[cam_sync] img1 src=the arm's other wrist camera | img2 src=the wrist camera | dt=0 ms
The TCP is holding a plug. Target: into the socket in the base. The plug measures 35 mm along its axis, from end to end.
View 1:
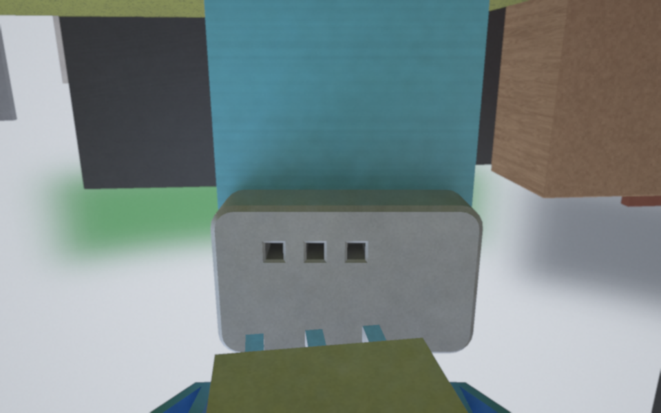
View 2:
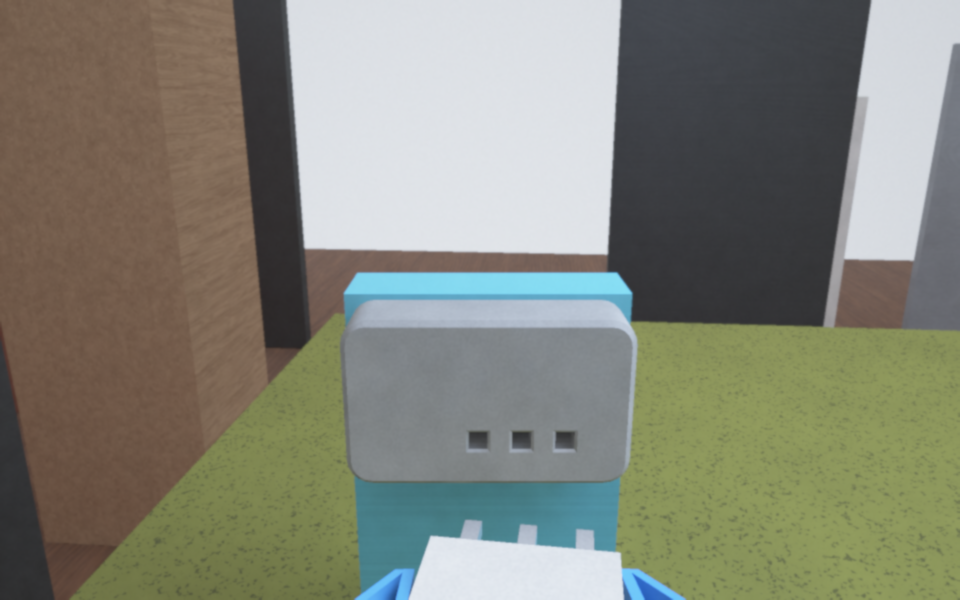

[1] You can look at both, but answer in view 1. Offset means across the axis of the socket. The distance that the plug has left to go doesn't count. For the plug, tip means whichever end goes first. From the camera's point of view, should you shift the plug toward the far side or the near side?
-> The near side
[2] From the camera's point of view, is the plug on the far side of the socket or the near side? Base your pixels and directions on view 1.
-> The far side
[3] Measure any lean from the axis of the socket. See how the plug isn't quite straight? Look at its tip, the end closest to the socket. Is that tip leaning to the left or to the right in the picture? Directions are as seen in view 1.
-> Left
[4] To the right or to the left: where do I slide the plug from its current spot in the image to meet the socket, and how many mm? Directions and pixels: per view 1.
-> To the left, 1.1 mm
